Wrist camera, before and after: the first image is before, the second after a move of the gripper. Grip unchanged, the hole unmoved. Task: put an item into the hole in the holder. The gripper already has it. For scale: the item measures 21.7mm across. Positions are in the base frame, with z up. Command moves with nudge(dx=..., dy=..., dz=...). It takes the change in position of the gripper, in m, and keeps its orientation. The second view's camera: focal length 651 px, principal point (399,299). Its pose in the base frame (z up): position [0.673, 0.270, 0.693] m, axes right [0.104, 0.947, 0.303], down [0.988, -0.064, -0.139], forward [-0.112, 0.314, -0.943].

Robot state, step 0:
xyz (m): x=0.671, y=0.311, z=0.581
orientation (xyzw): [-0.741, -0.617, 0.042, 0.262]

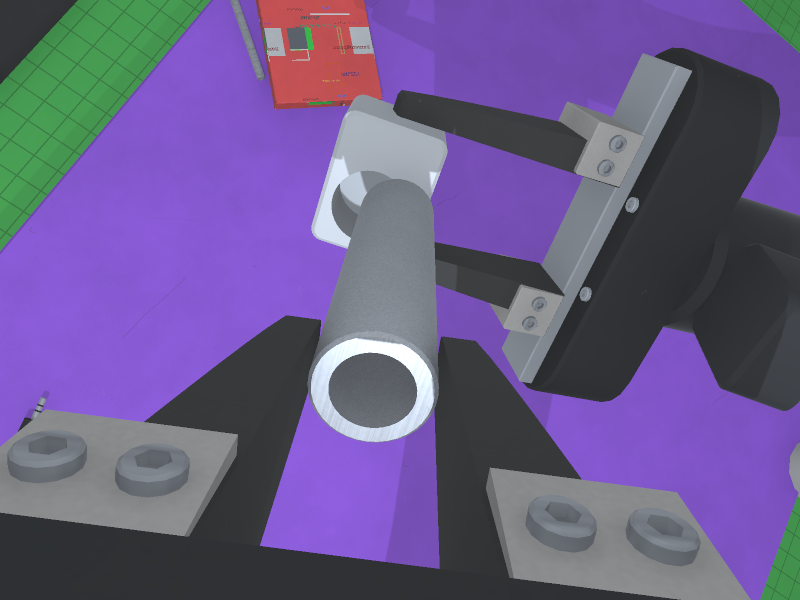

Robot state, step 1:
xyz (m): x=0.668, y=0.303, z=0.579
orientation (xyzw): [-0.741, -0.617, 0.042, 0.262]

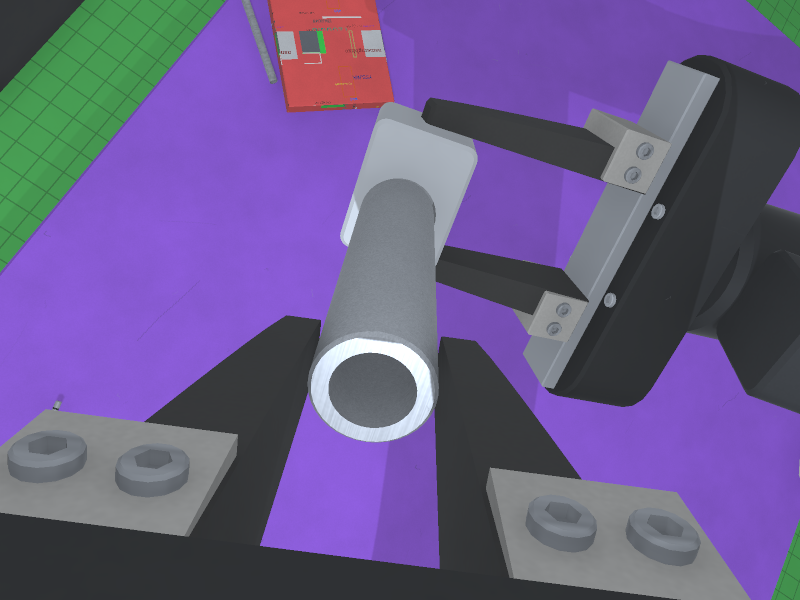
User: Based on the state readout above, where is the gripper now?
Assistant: x=0.668, y=0.303, z=0.579

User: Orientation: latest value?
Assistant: [-0.741, -0.617, 0.042, 0.262]
